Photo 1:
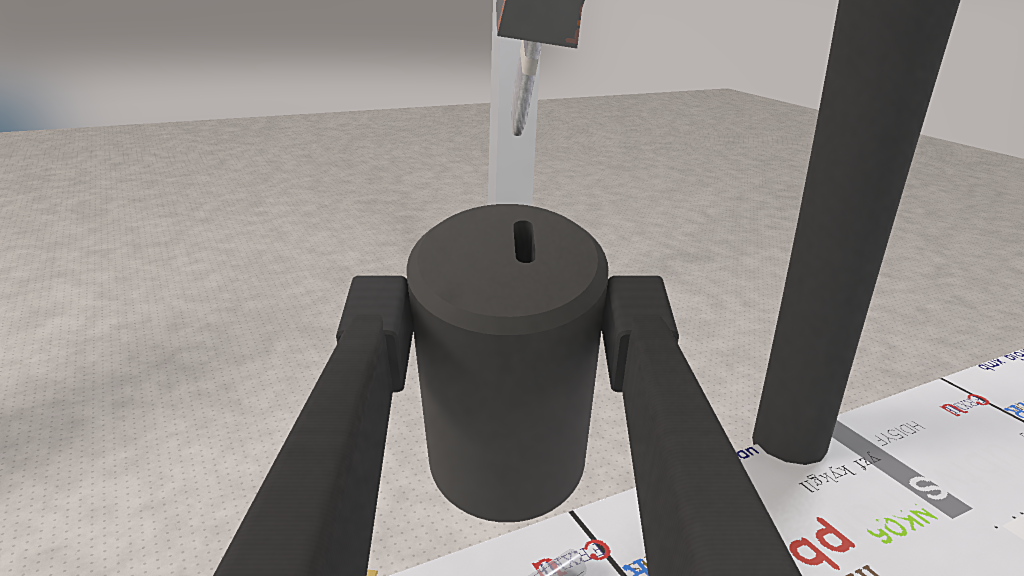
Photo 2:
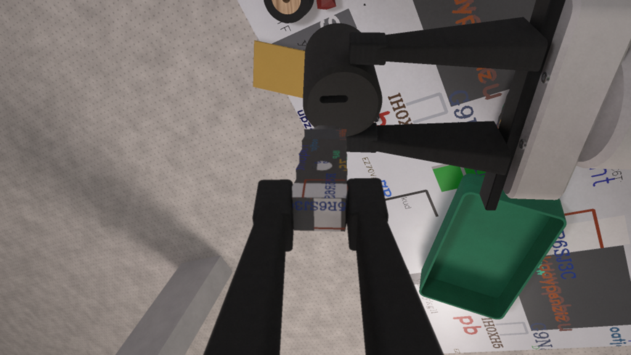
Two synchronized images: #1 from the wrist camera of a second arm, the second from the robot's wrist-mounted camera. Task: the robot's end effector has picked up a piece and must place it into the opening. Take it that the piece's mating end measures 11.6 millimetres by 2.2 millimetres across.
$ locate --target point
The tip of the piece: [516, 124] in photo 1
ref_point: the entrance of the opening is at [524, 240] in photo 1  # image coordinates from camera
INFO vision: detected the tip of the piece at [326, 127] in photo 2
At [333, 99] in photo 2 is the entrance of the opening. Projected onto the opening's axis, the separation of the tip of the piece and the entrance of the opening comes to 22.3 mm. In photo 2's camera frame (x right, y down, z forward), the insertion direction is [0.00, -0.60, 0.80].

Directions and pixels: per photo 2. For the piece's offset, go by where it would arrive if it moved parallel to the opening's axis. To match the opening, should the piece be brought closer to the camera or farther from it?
Closer

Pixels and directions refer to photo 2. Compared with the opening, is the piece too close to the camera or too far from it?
Too far

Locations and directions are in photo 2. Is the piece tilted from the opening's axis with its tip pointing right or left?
right

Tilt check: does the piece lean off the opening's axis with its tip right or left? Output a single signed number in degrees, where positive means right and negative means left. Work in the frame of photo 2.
2.6

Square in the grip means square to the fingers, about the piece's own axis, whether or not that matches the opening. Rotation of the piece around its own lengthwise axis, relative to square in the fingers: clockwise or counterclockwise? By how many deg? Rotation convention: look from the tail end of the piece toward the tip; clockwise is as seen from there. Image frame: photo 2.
clockwise, 0.3 degrees

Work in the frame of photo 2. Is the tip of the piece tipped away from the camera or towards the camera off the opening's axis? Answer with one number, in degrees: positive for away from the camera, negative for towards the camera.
9.4

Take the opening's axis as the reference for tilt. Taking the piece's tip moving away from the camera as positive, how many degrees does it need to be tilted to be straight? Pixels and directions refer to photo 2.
-9.4°
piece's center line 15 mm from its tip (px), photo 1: [532, 38]
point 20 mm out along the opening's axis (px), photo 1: [526, 147]
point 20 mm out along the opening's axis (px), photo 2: [335, 121]
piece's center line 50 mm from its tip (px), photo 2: [321, 184]
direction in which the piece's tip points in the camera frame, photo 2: [0.06, -0.46, 0.88]
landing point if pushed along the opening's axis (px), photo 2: [325, 102]
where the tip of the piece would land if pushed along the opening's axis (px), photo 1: [514, 229]
